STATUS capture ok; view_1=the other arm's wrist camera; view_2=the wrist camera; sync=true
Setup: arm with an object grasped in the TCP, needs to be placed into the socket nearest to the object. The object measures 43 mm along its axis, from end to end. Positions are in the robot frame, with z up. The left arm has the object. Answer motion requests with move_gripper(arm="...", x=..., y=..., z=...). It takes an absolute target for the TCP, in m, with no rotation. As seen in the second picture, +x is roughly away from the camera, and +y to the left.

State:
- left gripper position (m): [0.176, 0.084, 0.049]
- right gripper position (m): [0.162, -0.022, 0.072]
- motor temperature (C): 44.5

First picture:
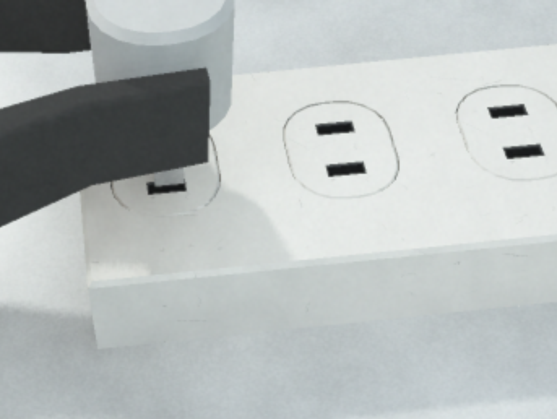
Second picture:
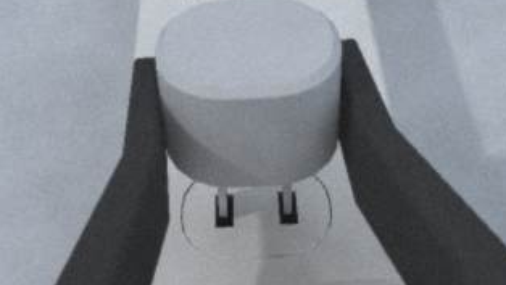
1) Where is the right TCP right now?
[0.162, -0.022, 0.072]

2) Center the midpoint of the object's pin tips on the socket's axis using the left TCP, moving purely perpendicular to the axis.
move_gripper(arm="left", x=0.175, y=0.084, z=0.049)

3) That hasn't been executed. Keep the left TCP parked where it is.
move_gripper(arm="left", x=0.176, y=0.084, z=0.049)
